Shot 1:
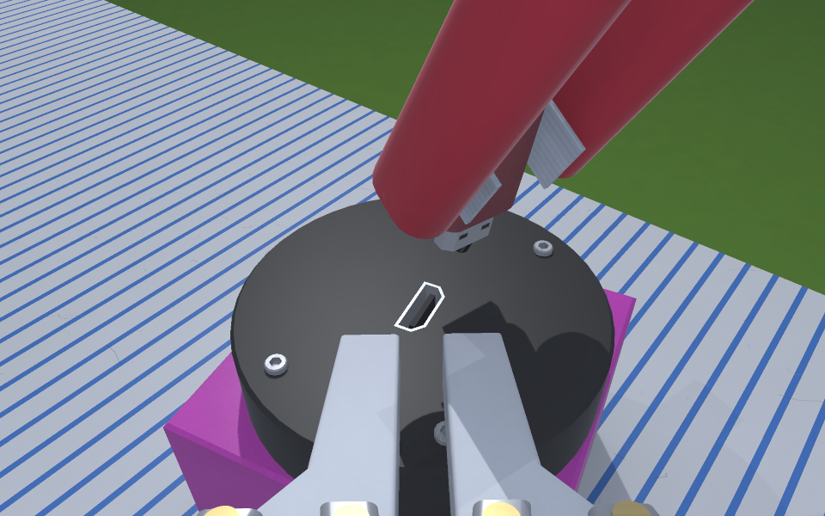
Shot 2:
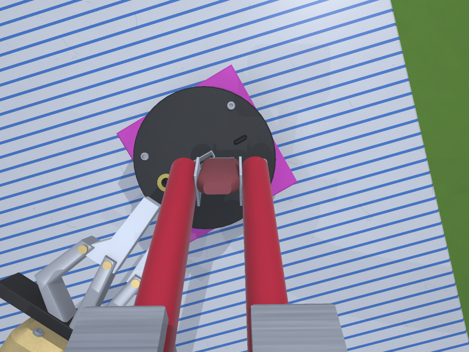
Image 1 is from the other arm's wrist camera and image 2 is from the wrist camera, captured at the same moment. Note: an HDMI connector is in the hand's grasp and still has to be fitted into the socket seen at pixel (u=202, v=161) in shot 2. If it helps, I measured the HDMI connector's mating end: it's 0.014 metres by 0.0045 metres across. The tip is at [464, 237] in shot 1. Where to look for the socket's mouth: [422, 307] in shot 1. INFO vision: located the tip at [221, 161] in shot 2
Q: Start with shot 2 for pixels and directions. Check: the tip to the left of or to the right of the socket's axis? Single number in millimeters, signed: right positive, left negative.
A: 12
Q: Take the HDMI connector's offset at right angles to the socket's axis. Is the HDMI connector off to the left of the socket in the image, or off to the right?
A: It's off to the right.
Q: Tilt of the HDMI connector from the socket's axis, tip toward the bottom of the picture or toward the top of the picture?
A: up
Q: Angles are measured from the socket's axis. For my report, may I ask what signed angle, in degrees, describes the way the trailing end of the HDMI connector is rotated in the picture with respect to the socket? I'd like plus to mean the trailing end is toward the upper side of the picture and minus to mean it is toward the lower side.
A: -12°
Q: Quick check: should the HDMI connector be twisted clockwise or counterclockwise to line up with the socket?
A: counterclockwise
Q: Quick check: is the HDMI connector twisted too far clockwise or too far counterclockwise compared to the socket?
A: clockwise
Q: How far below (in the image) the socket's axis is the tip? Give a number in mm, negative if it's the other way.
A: -1
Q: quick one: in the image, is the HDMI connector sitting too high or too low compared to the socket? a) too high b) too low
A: a
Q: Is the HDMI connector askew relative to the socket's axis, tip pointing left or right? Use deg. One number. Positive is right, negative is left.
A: -1
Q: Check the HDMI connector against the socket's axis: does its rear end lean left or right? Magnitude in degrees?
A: right, 1°
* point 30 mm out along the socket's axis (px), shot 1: [423, 200]
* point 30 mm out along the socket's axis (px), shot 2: [196, 165]
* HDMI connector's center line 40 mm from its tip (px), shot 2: [218, 184]
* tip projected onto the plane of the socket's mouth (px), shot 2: [223, 159]
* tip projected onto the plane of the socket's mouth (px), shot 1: [462, 284]
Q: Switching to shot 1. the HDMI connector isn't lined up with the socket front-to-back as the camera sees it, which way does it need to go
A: forward, toward the camera
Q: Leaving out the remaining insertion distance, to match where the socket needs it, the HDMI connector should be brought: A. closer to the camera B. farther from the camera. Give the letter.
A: A
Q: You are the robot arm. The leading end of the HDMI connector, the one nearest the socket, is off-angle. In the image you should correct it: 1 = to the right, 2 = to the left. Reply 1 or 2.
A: 1
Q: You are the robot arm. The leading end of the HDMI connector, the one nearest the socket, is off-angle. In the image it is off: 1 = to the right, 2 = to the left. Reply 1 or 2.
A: 2
